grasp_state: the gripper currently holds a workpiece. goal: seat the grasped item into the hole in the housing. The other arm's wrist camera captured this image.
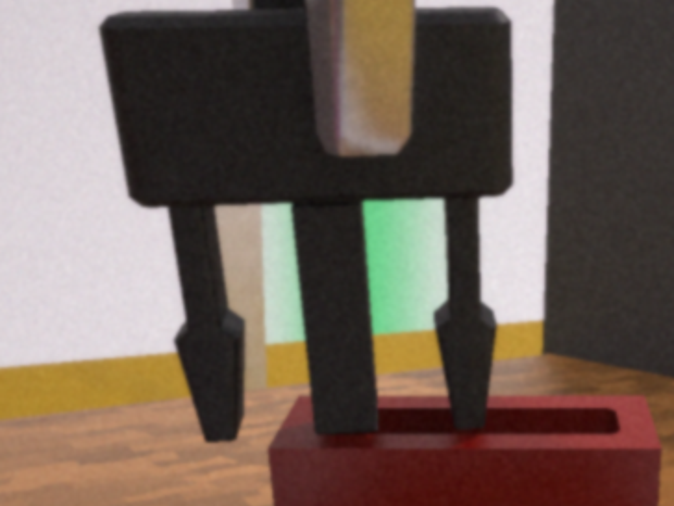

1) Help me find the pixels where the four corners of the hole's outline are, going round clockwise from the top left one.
[324, 407], [615, 407], [621, 434], [311, 434]
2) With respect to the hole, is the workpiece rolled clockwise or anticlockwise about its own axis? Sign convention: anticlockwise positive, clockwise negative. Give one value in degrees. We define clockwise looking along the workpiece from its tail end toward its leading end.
7
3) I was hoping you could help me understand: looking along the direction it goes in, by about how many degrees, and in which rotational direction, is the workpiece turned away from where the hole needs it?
7° counterclockwise
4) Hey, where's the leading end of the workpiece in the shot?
[347, 421]
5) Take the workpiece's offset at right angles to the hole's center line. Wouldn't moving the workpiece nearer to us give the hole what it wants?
No
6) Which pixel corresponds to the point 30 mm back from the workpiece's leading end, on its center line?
[325, 174]
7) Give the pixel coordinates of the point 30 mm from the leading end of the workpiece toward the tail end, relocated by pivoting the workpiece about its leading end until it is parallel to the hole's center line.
[330, 170]
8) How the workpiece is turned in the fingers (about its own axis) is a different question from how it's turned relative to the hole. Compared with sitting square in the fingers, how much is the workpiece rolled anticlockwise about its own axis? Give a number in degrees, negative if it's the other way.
-24
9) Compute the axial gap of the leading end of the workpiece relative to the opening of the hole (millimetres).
1.2 mm
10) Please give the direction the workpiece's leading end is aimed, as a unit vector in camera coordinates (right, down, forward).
[0.00, 0.90, 0.44]
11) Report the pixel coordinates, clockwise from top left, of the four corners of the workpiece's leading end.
[214, 414], [479, 400], [485, 427], [203, 443]
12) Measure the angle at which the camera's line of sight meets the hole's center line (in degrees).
68°
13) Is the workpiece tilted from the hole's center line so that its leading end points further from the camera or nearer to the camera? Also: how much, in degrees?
Further, 4°
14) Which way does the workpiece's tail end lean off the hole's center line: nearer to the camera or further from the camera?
Nearer
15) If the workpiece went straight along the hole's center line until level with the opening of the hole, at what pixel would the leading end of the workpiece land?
[348, 429]
